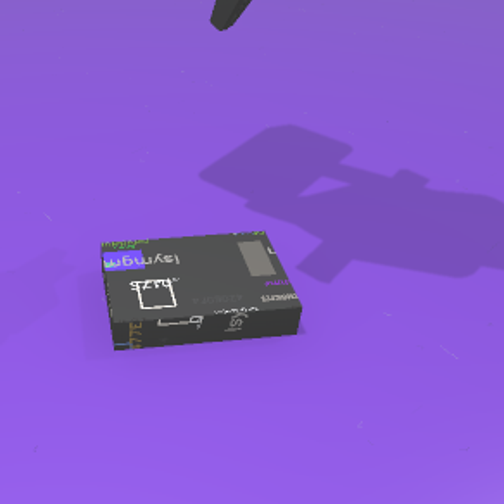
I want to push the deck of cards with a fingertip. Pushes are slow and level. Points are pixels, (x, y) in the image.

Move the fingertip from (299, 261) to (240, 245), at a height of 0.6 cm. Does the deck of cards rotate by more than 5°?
Yes.
